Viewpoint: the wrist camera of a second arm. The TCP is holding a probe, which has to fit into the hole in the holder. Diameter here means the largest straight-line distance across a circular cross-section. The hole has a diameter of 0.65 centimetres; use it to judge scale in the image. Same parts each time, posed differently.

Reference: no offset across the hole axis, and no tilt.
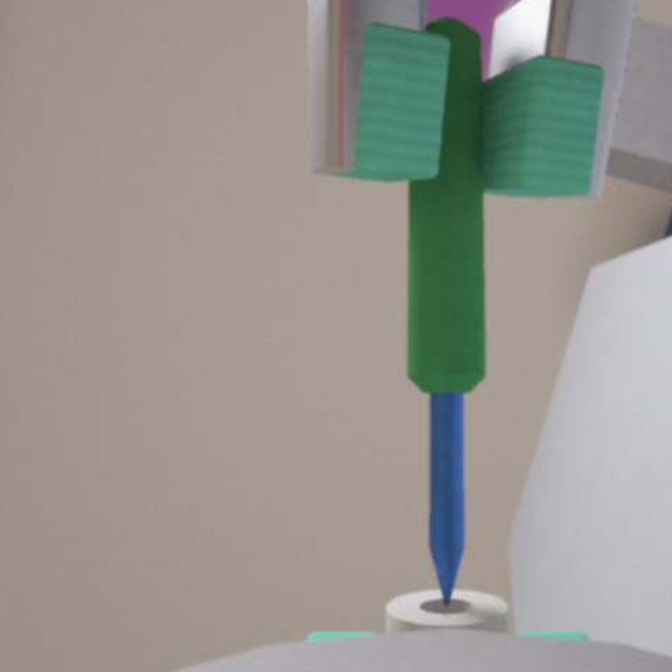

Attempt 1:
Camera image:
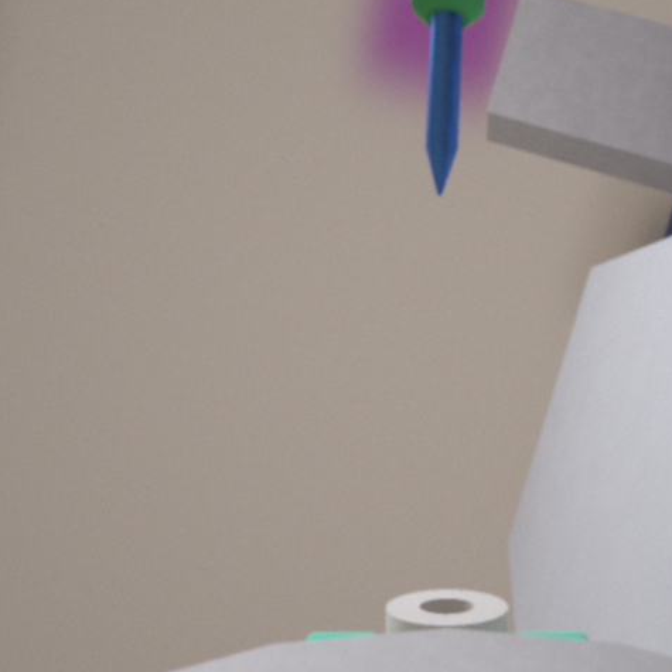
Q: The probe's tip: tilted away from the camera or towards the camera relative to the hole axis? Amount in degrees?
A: 1° away
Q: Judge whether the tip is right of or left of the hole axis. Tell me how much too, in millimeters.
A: 0.8 mm left
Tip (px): (439, 194)
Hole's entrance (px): (446, 606)

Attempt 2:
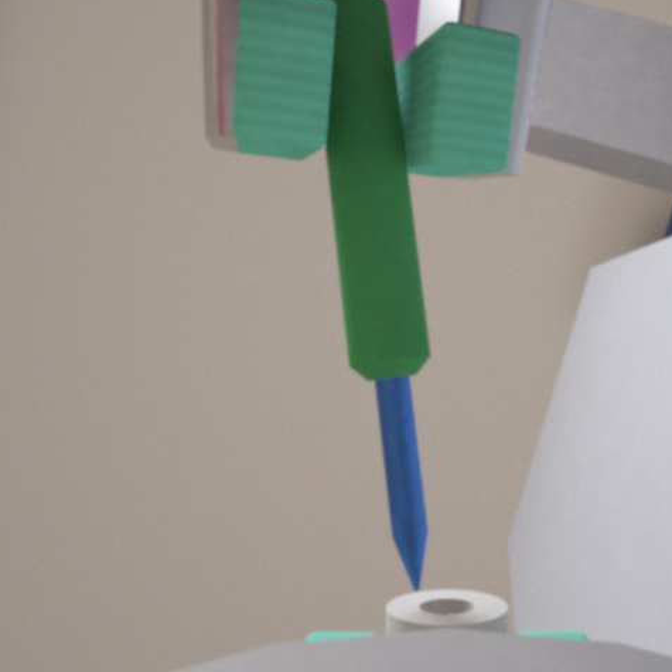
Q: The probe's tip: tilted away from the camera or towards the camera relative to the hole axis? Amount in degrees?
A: 3° away
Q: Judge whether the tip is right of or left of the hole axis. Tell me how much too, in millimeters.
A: 3.5 mm left
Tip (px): (416, 590)
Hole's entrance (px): (446, 606)

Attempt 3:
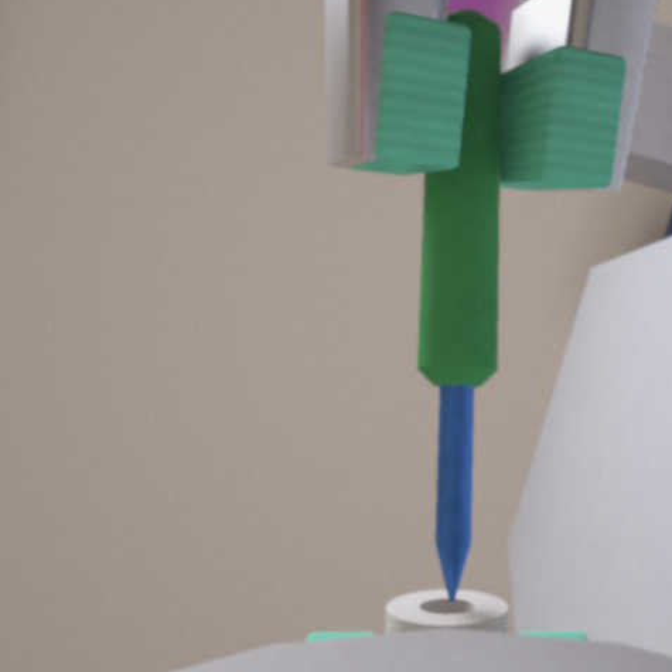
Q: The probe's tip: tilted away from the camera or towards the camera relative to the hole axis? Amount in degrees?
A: 1° towards
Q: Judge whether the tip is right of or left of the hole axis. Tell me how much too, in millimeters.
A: 0.6 mm right
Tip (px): (451, 601)
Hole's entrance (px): (446, 606)

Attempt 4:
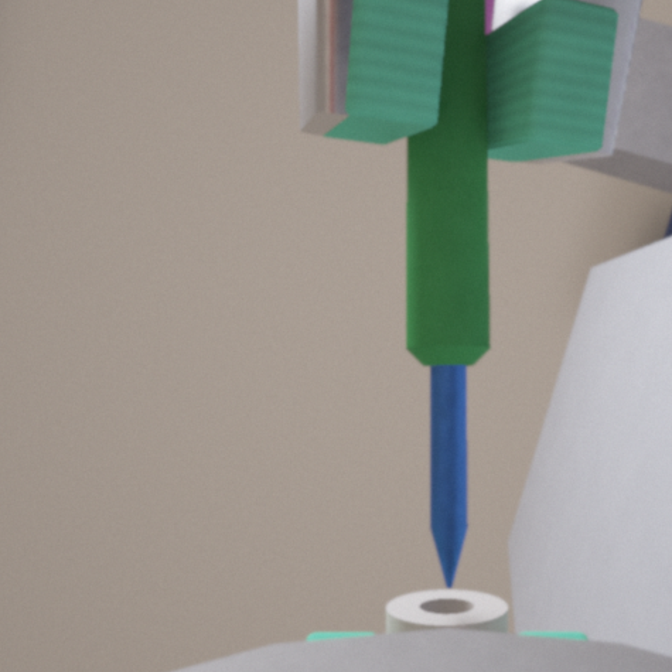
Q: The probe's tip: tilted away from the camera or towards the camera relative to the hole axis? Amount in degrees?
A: 2° away
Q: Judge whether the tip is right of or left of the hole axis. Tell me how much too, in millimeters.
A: 0.3 mm right
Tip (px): (449, 587)
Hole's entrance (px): (446, 606)
